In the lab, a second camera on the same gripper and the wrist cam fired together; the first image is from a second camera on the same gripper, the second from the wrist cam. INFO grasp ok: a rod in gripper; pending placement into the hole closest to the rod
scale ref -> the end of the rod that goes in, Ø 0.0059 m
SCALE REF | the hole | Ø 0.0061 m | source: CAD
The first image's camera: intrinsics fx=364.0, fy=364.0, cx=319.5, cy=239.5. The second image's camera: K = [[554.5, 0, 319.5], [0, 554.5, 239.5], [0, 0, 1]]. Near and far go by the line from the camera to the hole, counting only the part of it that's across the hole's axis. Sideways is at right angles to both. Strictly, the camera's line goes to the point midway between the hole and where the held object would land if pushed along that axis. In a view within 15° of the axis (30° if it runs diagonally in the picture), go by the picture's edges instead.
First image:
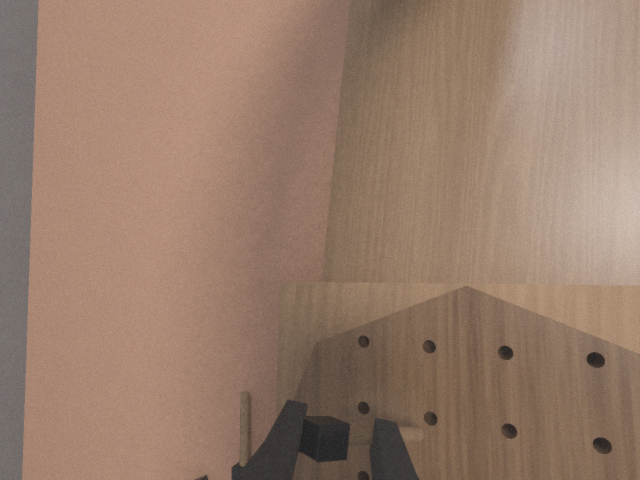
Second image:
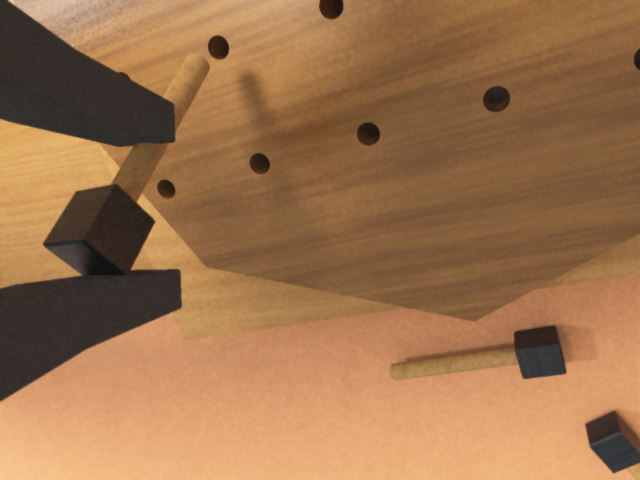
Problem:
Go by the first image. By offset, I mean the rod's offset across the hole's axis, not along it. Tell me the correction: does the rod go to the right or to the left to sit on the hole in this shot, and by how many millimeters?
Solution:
To the right, 1.8 millimeters
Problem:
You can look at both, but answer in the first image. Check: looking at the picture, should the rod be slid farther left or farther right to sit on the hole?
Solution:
Farther right
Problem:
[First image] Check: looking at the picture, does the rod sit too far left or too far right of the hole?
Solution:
Too far left
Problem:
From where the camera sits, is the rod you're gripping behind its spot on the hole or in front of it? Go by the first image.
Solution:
Behind
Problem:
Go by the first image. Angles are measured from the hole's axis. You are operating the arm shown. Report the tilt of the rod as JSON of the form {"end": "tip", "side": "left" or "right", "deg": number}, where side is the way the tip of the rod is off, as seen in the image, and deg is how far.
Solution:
{"end": "tip", "side": "right", "deg": 31.7}
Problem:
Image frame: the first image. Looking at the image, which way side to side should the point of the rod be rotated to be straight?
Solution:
Left
